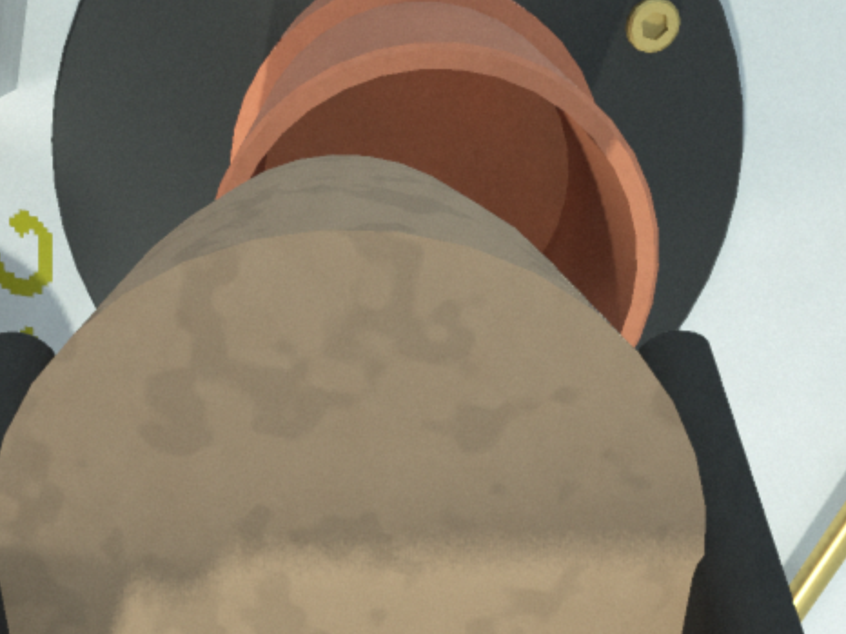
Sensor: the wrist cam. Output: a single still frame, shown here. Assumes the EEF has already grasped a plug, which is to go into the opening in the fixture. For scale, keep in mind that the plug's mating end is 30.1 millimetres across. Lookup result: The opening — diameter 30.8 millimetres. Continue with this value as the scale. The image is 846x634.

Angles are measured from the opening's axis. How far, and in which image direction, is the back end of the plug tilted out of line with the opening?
2° to the right
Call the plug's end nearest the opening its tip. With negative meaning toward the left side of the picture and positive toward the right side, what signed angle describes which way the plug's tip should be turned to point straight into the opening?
+2°
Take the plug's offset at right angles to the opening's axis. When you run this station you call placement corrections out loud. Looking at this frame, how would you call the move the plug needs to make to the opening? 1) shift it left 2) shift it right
2
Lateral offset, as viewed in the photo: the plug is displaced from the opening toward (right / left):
Left
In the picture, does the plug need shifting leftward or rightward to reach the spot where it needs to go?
It needs shifting rightward.
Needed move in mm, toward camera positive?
2 mm
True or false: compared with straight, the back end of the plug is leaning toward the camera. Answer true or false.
true
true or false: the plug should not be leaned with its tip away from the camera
true
